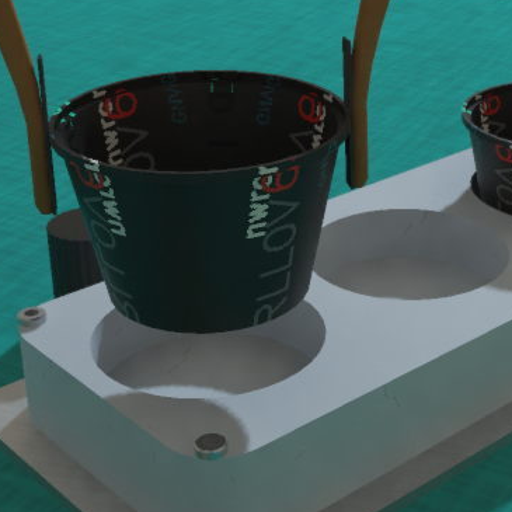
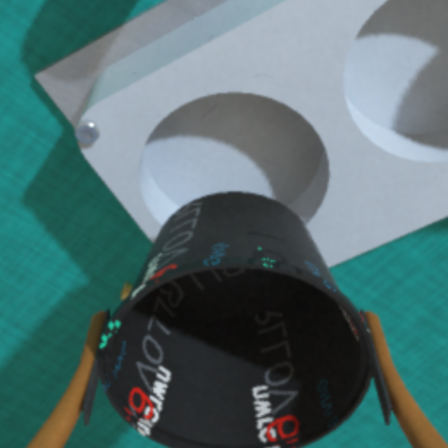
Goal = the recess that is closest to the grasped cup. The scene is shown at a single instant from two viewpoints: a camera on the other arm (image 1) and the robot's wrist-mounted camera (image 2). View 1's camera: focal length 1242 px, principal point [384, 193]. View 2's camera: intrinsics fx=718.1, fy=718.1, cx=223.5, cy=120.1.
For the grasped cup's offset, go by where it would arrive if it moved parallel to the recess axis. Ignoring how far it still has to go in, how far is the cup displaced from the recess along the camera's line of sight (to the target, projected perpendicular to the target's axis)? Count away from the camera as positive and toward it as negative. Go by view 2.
+12 mm
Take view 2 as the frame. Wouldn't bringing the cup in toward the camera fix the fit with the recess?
Yes
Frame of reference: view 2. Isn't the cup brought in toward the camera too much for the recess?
No
